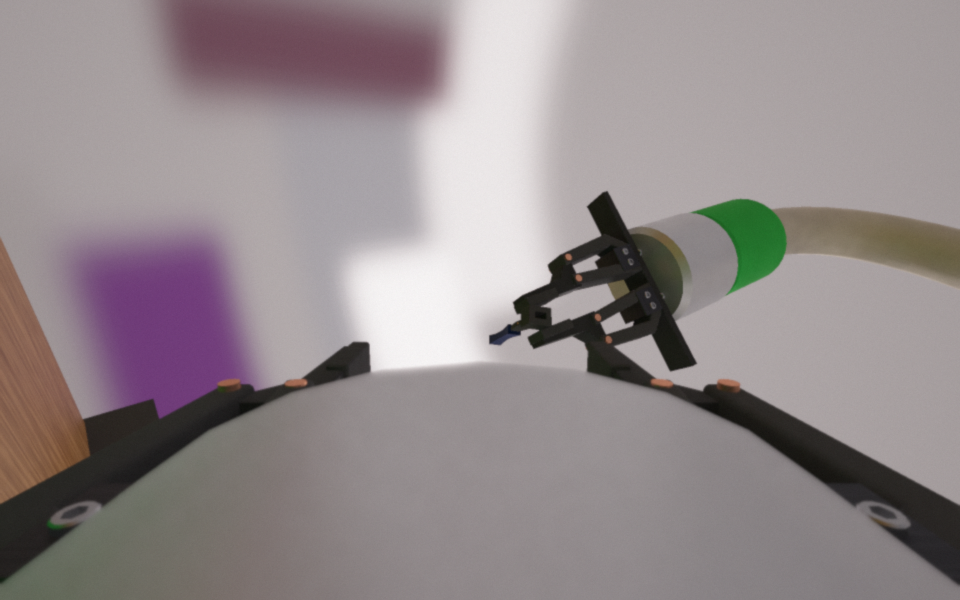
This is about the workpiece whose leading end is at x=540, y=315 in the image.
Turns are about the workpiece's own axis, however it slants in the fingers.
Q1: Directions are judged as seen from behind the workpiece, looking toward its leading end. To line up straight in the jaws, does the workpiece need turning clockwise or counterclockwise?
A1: Clockwise
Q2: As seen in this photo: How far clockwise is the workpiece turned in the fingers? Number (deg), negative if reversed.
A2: +26
